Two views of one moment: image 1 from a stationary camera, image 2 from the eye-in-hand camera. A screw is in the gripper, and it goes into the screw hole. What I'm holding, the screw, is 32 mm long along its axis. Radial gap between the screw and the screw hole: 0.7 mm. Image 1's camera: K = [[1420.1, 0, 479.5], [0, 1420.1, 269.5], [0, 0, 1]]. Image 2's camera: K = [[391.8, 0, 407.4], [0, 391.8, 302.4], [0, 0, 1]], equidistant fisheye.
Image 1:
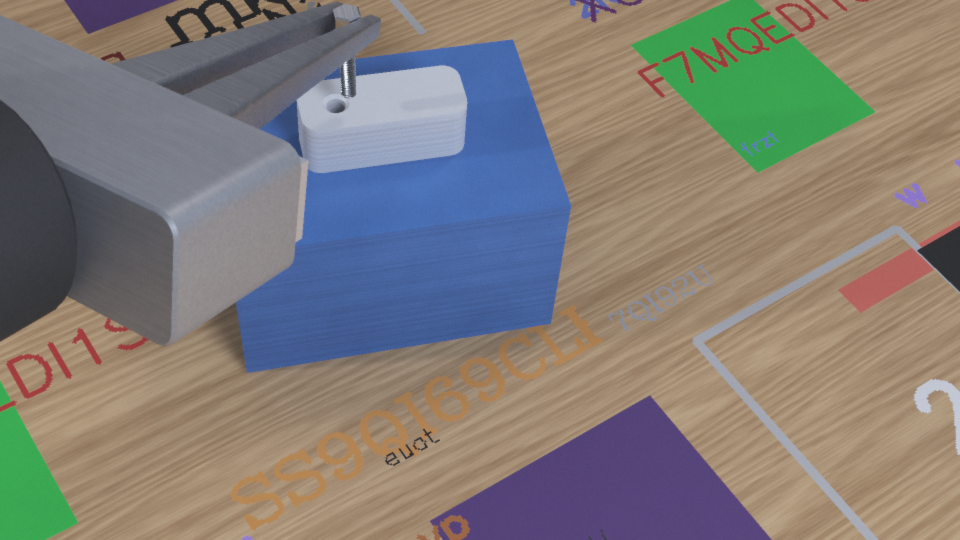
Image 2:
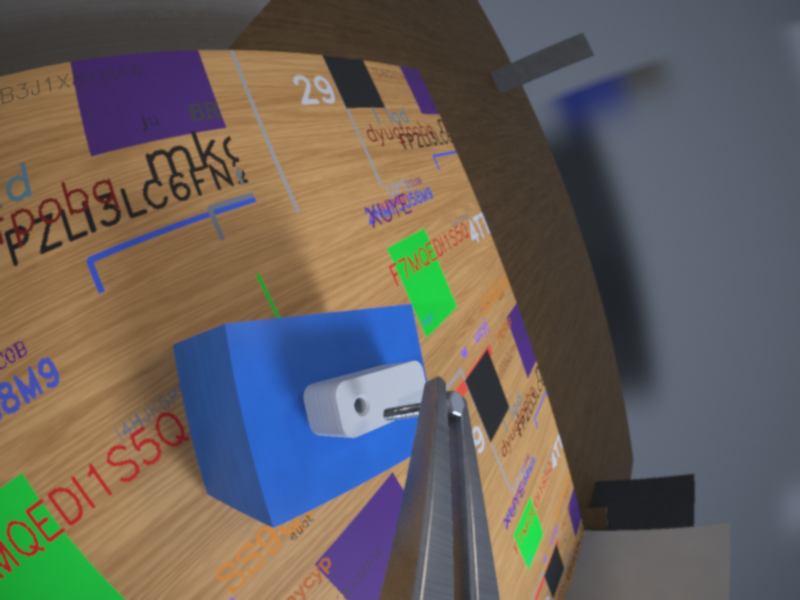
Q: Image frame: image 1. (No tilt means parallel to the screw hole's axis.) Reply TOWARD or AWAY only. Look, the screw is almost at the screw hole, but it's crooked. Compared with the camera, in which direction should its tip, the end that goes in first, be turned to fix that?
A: AWAY

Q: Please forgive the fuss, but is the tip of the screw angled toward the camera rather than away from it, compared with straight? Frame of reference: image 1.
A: Yes

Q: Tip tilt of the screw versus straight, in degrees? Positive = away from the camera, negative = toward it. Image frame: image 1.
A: -6°

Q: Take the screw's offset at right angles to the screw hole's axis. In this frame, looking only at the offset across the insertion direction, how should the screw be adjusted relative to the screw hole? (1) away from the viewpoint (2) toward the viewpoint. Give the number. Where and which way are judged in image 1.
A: 1

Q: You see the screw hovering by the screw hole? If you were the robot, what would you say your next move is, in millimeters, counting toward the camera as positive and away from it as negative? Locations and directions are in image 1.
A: -4.2 mm

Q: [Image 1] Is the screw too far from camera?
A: No

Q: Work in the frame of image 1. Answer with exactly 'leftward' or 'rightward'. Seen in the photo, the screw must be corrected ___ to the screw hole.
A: leftward

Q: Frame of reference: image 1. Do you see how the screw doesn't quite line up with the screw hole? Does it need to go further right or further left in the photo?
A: It needs to go further left.
